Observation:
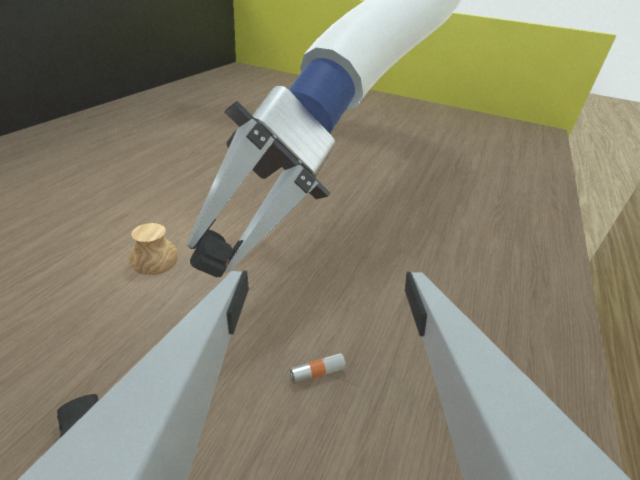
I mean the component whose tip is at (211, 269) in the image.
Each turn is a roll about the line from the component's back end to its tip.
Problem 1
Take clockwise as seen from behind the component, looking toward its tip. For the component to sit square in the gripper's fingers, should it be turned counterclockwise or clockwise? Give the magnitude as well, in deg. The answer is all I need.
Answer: counterclockwise, 13°
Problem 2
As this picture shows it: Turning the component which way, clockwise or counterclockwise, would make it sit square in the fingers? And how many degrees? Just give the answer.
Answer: clockwise, 13°
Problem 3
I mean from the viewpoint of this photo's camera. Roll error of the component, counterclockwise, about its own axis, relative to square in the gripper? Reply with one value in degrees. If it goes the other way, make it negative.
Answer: 13
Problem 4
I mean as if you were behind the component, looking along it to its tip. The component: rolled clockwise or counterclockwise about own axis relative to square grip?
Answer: clockwise
